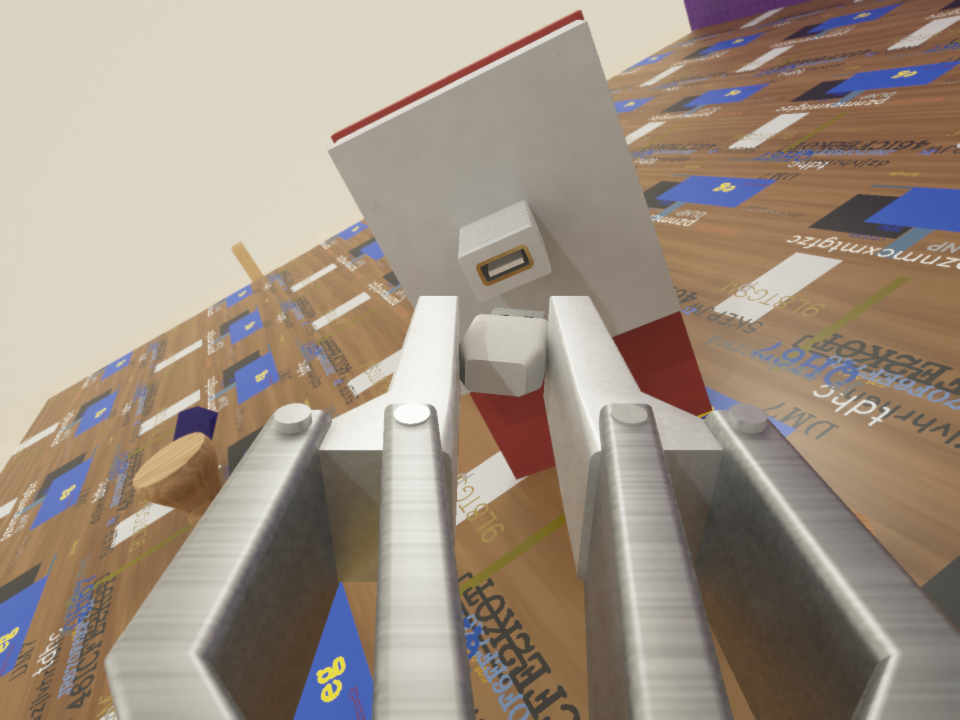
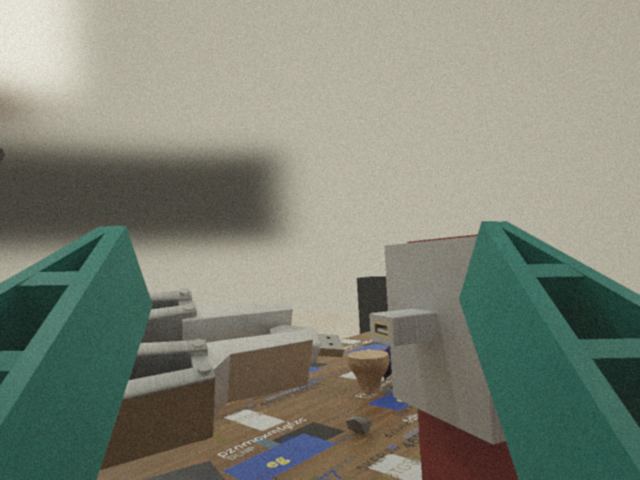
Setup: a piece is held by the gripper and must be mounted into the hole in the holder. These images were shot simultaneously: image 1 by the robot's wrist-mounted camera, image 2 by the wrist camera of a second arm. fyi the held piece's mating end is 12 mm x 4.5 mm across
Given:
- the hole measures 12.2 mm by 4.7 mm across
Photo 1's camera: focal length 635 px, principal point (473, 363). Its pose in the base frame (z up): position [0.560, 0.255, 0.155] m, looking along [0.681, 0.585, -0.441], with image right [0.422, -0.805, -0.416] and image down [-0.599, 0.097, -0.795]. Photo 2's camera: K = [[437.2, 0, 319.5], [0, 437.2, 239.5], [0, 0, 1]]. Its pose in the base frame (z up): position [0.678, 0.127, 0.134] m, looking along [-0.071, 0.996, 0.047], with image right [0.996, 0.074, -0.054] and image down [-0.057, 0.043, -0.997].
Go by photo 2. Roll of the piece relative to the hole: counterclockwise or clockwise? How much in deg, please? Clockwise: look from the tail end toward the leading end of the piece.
clockwise, 25°
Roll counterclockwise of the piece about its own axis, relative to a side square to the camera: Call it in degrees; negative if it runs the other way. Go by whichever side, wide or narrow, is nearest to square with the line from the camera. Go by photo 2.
-32
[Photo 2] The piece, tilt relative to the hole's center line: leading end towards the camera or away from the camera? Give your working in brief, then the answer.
Leading end at (340, 346)
10 mm back along its center line: (319, 344)
If it were straight, that would be at (320, 348)
The difference has a component of 0.9 px away from the camera
At about 0.84 px/mm, that's 0.9 / 0.84 = 1.1 mm
Its tail end leans asin(1.1 / 10) = 6° that way, so its leading end points towards the camera
Answer: towards
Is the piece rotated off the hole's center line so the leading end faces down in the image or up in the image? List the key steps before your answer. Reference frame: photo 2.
Leading end at (340, 346)
10 mm back along its center line: (319, 344)
If it were straight, that would be at (320, 348)
The difference has a component of 4.3 px up in the image
At about 2.26 px/mm, that's 4.3 / 2.26 = 1.9 mm
Its tail end leans asin(1.9 / 10) = 11° that way, so its leading end points down in the image
Answer: down
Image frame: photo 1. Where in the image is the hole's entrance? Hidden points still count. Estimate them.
(504, 265)
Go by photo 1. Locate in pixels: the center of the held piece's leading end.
(519, 318)
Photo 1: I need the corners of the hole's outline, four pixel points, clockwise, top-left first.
(479, 267), (523, 248), (530, 264), (487, 282)
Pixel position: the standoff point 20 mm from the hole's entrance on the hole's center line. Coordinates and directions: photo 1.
(508, 296)
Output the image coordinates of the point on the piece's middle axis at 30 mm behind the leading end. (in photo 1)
(497, 371)
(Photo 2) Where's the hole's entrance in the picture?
(381, 329)
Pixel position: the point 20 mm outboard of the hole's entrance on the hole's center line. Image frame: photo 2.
(344, 334)
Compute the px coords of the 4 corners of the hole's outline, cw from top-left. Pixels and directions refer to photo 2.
(374, 323), (387, 325), (388, 336), (374, 332)
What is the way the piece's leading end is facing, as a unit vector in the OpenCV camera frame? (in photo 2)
[0.96, 0.13, 0.25]
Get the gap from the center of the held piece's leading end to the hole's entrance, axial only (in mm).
22.4 mm
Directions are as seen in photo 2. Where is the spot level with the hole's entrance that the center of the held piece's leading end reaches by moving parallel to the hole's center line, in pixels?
(382, 340)
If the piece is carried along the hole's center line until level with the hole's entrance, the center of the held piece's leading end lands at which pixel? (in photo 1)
(514, 282)
